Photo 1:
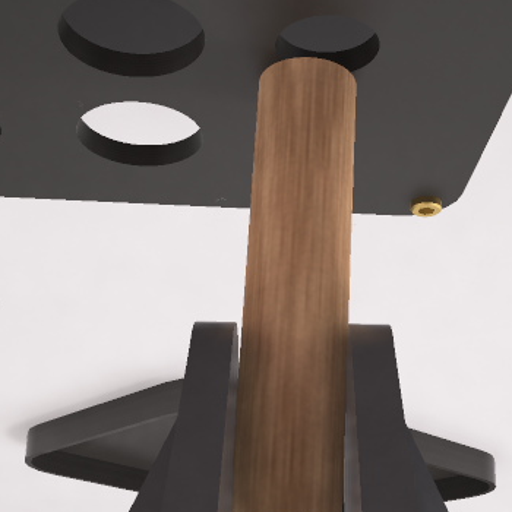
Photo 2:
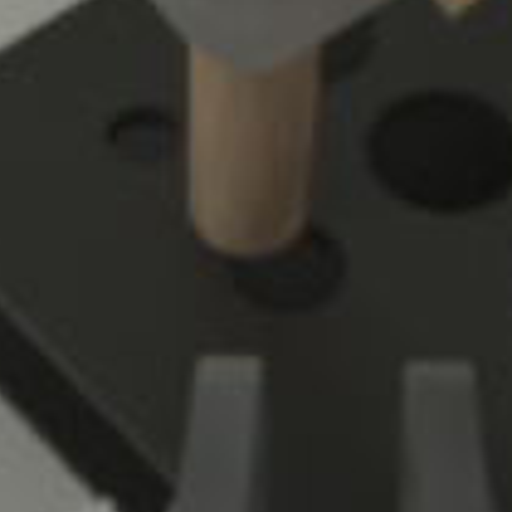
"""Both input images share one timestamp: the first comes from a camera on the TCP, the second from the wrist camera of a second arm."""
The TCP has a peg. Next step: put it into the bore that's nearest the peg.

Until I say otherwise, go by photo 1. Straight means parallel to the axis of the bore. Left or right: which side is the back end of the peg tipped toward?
Left
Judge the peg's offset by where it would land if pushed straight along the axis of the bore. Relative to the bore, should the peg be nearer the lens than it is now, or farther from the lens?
Nearer
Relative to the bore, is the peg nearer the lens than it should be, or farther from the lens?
Farther
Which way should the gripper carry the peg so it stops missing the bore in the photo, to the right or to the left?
It should carry it to the right.
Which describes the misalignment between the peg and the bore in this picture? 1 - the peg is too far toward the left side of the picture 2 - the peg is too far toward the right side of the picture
1
